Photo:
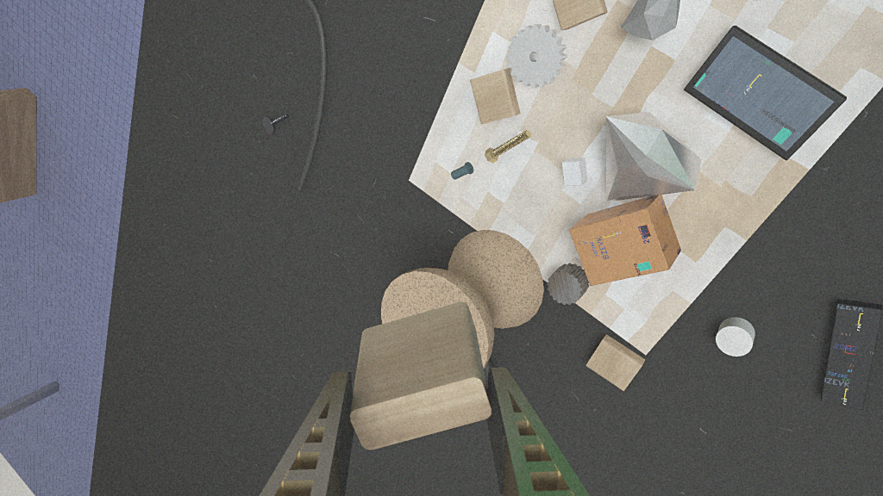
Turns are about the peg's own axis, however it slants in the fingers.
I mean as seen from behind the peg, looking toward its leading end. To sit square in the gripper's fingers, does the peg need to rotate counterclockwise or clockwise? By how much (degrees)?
17° clockwise

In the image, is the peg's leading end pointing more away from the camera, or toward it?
Away

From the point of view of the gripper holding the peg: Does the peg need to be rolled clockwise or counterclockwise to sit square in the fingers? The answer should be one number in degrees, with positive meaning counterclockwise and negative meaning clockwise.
-17

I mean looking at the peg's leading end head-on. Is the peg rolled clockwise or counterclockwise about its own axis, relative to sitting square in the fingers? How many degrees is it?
17° clockwise

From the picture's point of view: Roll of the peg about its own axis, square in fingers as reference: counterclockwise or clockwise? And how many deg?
17° counterclockwise
